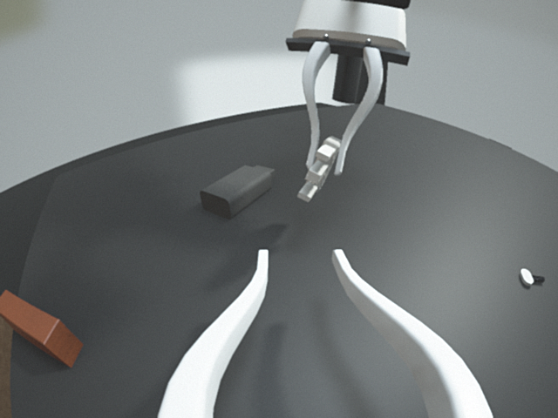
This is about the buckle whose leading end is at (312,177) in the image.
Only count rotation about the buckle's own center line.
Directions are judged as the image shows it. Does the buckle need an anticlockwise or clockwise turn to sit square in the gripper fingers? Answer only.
Anticlockwise
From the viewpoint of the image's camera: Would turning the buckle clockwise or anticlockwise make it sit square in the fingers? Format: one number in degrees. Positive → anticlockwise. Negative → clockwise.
15
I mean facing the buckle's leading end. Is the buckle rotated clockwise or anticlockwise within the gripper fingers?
Clockwise
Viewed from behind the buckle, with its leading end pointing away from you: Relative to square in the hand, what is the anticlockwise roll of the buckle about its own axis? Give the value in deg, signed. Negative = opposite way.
15
